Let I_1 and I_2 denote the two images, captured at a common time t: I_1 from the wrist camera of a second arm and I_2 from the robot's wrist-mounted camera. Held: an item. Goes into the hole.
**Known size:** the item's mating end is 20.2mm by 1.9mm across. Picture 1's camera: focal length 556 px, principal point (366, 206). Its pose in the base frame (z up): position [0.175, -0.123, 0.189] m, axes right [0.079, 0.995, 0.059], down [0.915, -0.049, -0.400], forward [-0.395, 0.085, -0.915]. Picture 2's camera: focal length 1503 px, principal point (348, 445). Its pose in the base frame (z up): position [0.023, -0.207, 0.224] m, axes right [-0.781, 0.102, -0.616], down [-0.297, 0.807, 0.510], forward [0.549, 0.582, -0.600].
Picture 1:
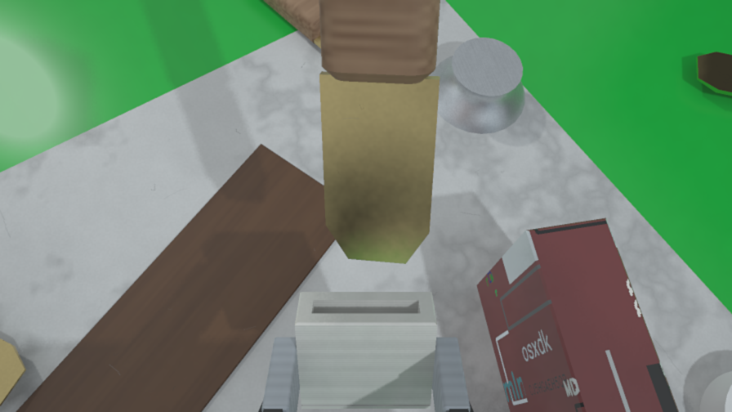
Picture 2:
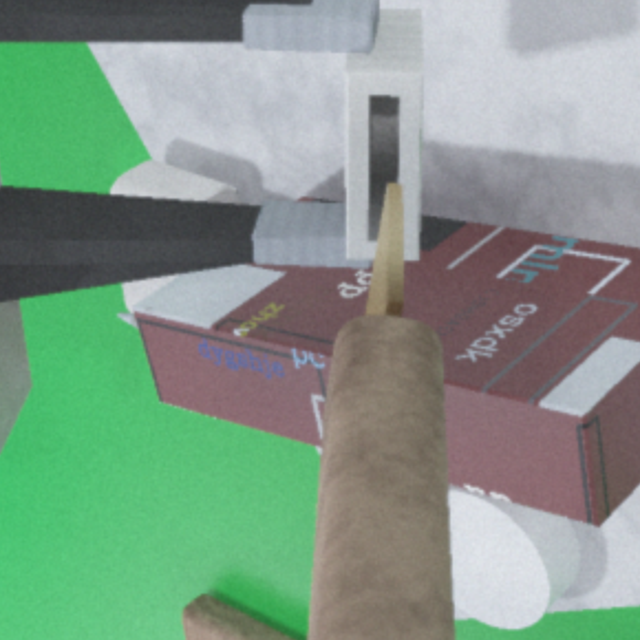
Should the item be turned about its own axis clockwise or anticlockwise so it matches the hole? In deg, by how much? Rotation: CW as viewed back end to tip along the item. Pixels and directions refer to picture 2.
Anticlockwise, 8 degrees
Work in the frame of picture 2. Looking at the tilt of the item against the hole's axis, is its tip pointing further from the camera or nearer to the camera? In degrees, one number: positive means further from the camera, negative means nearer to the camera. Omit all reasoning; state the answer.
0
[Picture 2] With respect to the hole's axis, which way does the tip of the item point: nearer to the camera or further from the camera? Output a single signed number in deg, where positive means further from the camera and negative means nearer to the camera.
0
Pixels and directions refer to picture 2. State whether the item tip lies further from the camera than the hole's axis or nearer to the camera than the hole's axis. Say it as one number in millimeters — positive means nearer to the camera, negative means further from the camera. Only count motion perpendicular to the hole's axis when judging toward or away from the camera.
-2.2
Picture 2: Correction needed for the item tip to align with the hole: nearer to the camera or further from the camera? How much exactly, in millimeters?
Nearer, 2.2 mm
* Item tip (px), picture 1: (377, 260)
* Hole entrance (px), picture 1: (366, 306)
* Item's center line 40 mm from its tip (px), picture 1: (379, 62)
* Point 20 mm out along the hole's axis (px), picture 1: (366, 226)
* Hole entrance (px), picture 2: (383, 170)
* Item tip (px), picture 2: (383, 224)
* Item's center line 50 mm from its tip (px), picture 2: (381, 437)
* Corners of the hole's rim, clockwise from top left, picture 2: (368, 95), (400, 95), (397, 241), (367, 241)
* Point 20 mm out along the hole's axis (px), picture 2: (382, 237)
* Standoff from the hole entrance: 11.9 mm
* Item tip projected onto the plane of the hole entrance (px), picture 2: (384, 185)
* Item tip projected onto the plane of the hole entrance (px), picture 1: (376, 306)
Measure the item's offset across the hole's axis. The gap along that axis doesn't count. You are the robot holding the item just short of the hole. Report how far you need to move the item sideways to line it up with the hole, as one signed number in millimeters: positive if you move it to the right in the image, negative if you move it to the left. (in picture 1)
-2.2 mm
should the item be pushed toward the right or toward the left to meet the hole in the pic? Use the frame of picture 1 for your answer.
toward the left
